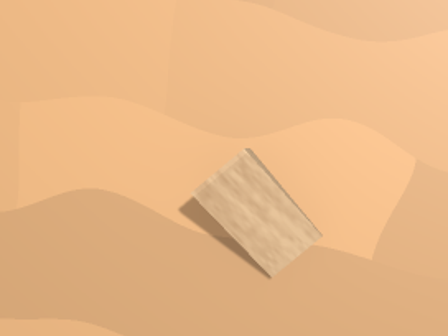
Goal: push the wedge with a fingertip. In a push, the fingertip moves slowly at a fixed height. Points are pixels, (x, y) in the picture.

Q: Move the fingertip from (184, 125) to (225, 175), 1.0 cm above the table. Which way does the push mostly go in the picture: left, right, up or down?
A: down

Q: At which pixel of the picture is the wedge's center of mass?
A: (250, 203)

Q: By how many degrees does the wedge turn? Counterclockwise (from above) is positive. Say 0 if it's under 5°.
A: 0
